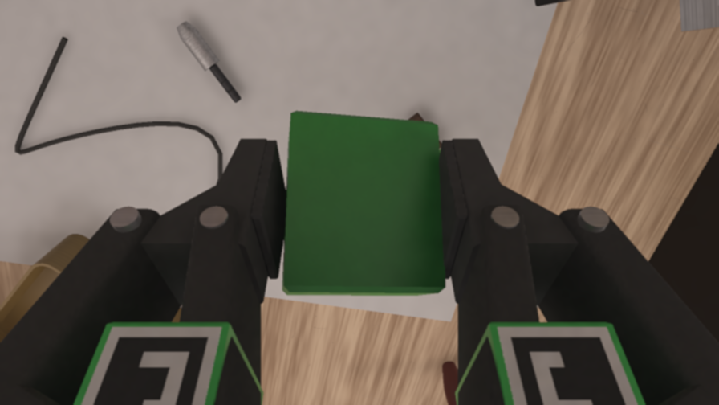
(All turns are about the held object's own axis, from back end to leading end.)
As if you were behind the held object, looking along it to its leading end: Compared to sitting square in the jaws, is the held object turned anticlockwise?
No
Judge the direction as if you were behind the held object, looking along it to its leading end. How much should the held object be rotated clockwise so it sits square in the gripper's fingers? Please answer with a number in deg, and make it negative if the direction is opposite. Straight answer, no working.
-11
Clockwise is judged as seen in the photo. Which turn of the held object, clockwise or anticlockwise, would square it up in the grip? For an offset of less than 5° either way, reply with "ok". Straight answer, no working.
Anticlockwise
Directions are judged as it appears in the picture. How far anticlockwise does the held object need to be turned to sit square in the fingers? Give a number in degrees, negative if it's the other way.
11
